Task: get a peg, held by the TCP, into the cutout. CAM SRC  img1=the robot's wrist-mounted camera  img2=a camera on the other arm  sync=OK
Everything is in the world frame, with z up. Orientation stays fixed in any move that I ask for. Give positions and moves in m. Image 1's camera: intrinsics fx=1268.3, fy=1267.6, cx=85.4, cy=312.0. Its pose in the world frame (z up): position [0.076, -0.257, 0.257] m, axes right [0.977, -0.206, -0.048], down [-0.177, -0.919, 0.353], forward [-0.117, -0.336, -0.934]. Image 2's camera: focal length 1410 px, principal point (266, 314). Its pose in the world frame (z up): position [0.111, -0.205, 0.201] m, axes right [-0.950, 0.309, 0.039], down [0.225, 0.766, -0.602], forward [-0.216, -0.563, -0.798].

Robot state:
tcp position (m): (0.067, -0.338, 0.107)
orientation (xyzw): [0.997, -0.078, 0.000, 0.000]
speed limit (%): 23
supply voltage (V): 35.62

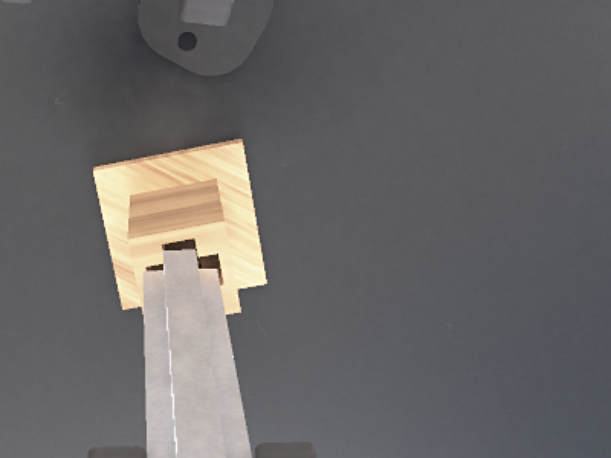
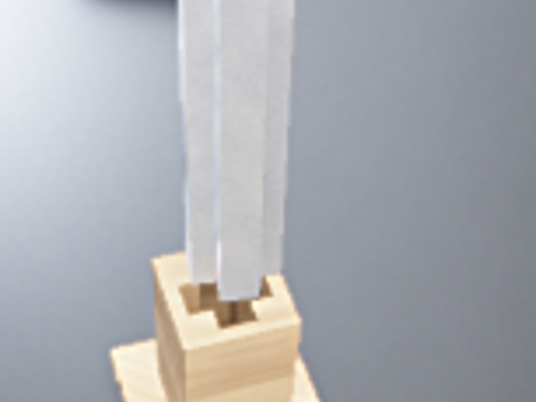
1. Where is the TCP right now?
(0.067, -0.338, 0.107)
